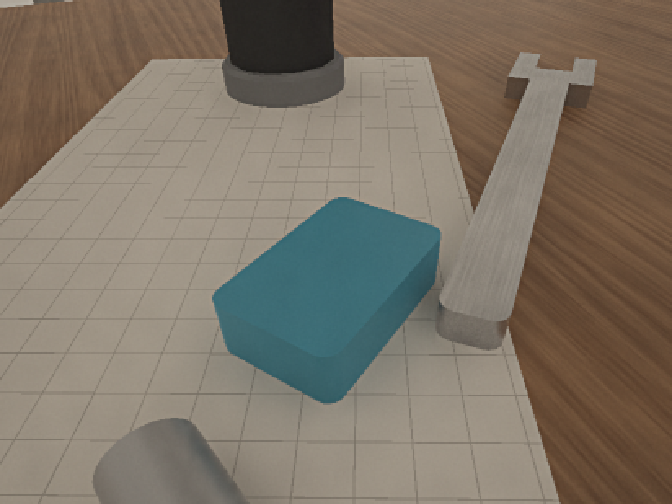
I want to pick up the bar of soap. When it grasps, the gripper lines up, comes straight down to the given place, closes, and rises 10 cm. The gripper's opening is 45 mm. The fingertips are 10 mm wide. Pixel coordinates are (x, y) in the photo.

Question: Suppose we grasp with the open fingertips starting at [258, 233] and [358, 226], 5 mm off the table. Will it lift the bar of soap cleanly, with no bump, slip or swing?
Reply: No
